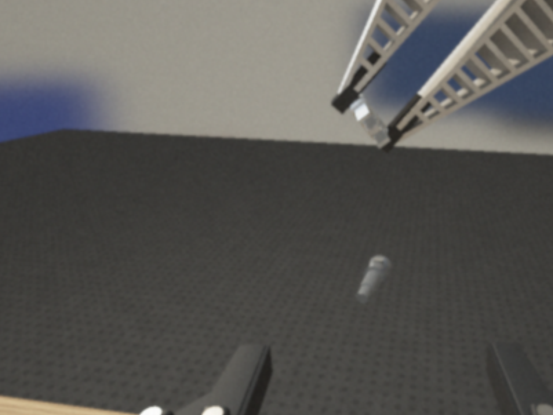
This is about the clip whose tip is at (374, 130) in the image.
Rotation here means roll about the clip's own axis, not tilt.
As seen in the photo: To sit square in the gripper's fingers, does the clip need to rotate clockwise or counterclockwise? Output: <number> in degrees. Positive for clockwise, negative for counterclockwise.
-11
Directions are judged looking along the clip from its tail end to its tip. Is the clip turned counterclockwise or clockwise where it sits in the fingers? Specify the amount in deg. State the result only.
counterclockwise, 11°
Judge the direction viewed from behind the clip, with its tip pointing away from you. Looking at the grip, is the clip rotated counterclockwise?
yes
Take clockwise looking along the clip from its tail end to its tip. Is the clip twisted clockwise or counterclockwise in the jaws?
counterclockwise
